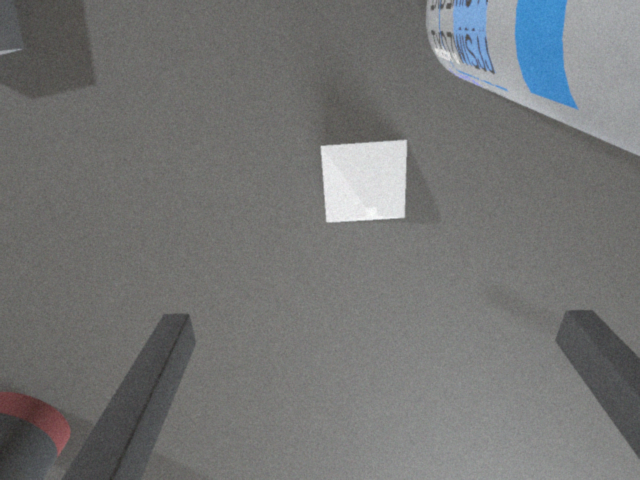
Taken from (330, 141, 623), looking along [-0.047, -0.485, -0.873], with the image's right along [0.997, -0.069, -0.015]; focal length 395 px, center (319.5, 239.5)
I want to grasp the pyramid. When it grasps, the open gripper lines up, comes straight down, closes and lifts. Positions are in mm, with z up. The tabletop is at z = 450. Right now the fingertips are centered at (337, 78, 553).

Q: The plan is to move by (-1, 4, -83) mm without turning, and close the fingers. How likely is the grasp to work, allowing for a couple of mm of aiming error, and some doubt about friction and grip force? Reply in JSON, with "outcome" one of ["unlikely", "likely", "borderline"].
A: {"outcome": "borderline"}

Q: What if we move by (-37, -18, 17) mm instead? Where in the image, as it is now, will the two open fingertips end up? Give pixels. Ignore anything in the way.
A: (25, 449) and (407, 449)

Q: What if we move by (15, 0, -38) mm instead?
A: (276, 245) and (548, 241)
